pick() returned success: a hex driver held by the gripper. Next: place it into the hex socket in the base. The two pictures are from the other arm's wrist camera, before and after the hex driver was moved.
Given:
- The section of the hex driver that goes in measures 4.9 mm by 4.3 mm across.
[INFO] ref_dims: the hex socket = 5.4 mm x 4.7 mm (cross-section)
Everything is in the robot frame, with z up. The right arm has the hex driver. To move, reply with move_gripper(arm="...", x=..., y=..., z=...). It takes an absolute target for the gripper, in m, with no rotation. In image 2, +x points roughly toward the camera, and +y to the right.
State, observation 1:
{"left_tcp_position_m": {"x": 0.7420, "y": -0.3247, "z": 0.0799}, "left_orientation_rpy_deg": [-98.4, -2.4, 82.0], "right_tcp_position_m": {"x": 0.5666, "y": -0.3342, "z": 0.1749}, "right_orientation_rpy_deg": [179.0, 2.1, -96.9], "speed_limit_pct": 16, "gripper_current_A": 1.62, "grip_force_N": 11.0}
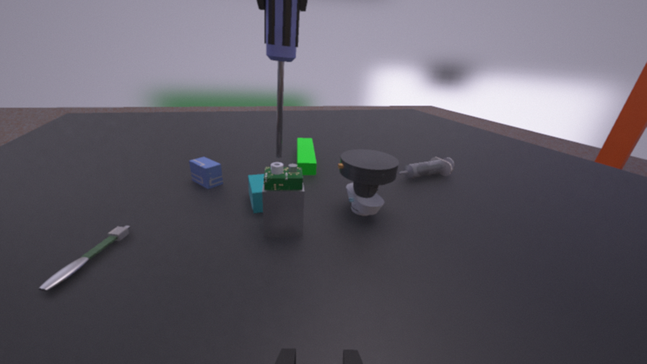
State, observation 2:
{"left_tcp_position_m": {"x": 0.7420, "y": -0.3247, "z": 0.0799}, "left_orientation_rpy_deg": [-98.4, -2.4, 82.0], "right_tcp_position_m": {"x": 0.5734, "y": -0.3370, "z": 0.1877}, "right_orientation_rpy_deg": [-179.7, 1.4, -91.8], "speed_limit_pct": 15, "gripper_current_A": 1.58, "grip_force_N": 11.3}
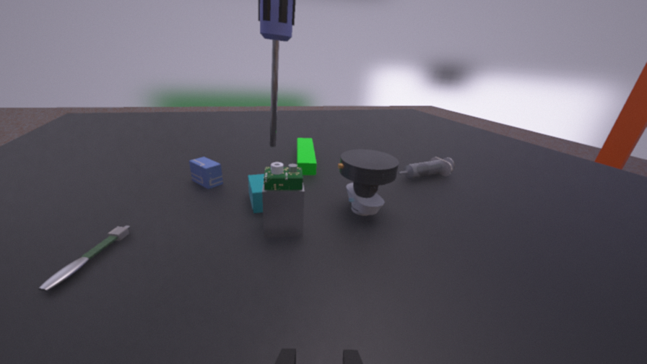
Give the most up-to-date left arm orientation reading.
[-98.4, -2.4, 82.0]
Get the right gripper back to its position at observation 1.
move_gripper(arm="right", x=0.5666, y=-0.3342, z=0.1749)
